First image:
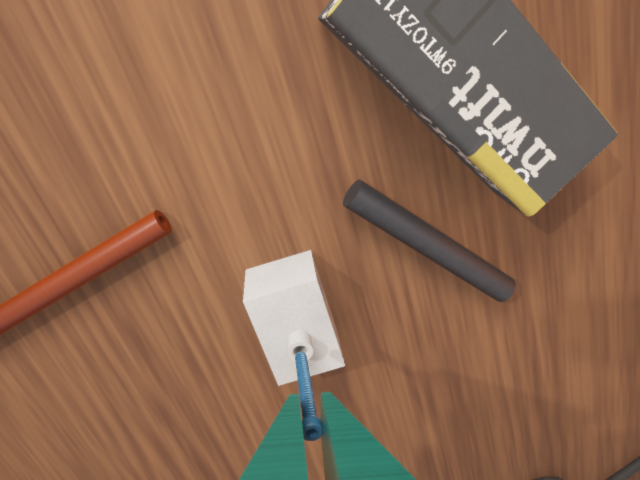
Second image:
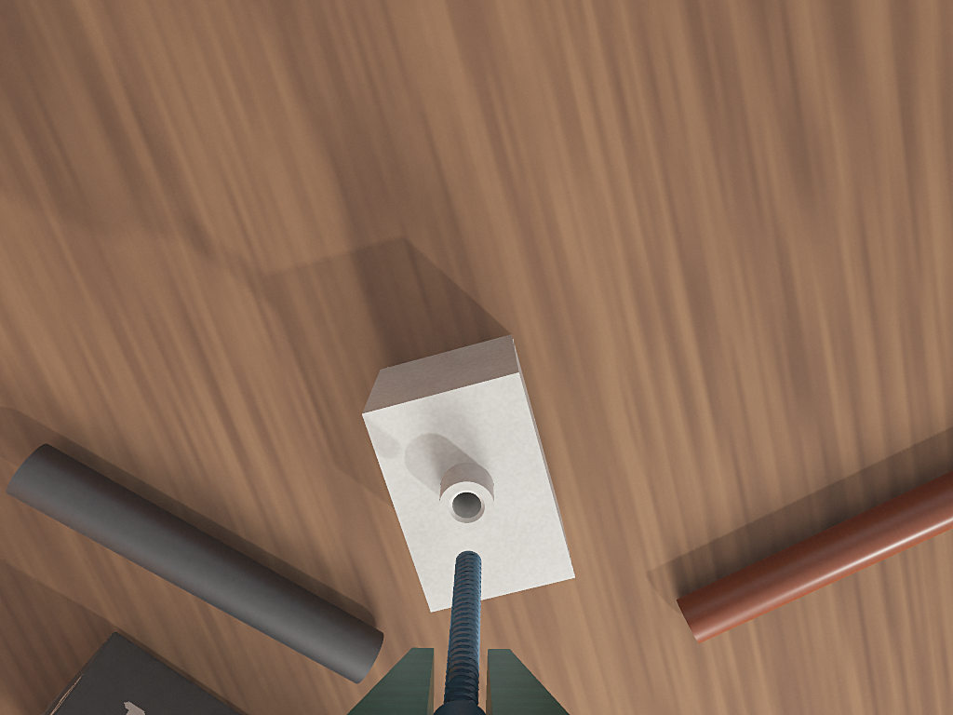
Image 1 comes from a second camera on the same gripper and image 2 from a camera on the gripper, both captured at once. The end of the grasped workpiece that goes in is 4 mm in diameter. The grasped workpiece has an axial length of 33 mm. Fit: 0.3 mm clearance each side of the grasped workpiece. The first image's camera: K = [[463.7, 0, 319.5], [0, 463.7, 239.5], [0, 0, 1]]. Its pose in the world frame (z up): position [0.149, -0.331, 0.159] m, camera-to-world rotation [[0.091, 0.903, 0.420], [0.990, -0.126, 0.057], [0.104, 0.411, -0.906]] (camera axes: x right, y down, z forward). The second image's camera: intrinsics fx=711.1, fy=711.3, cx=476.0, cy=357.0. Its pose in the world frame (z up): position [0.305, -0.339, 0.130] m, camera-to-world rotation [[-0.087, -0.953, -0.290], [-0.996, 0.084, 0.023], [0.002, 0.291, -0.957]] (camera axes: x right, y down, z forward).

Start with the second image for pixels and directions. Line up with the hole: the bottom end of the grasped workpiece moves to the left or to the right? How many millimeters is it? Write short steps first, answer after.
Tip at [468, 561], hole at [466, 506]
Gap along the axis ≈ 8.0 mm
Pushed straight in, it lands at [469, 532]
Its miss has a component of 2.8 px to the right
Scale that way ≈ 6.34 px/mm
Offset = 2.8 / 6.34 = 0.4 mm
Final answer: Left, 0.4 mm
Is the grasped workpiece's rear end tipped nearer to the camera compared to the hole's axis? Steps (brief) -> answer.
If it were straight, the grasped workpiece would be seen about 33° from end-on
It's seen about 34° from end-on
Its rear end leans 34 - 33 = 1° further from the camera, so its tip points nearer to the camera
Final answer: No
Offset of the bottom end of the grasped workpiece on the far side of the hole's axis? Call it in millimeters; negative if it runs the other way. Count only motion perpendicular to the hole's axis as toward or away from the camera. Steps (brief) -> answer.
The second image: tip at [468, 561], hole at [466, 506]
The first image: tip at [300, 356], hole at [300, 352]
Let g be the gap along the axis, d the offset away from the second image's camera, and s the offset to the right in the second image
s ≈ 0.4 mm
In the second image it looks 7.8 mm out along the axis: 0.48 g + 0.88 d = 7.8
In the first image it looks 1.3 mm out along the axis: 0.62 g - 0.78 d - 0.07 s = 1.3
Solving: g = 7.9 mm, d = 4.6 mm
Final answer: 4.6
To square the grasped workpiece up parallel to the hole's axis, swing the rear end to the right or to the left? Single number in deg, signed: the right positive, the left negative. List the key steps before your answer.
Tip at [468, 561]
20 mm back along its center line: [463, 658]
If it were straight, that would be at [467, 654]
The difference has a component of 3.8 px to the left
At about 8.25 px/mm, that's 3.8 / 8.25 = 0.5 mm
Its rear end leans asin(0.5 / 20) = 1° that way, so its tip points to the right
Final answer: 1
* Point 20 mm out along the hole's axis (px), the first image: [304, 393]
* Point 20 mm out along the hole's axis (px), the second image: [465, 582]
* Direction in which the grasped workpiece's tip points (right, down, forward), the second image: [0.02, -0.32, 0.95]
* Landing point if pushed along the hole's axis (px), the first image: [299, 341]
